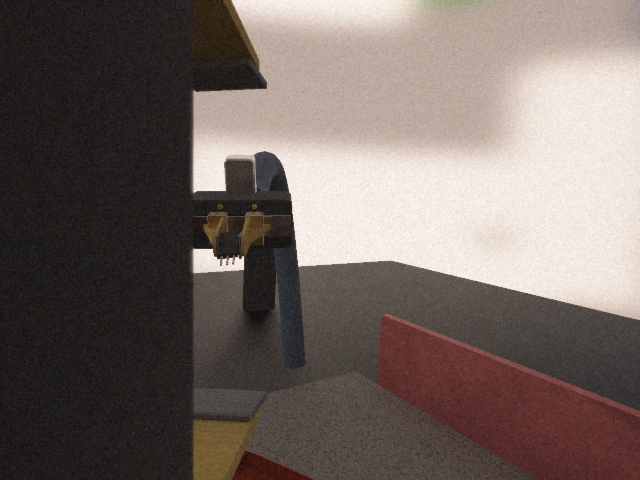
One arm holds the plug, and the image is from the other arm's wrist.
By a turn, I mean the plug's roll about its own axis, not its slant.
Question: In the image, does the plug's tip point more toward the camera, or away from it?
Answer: toward
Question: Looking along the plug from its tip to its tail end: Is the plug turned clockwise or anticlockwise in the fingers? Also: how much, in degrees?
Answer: anticlockwise, 7.9°
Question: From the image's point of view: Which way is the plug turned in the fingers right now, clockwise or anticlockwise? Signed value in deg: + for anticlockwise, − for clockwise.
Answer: +7.9
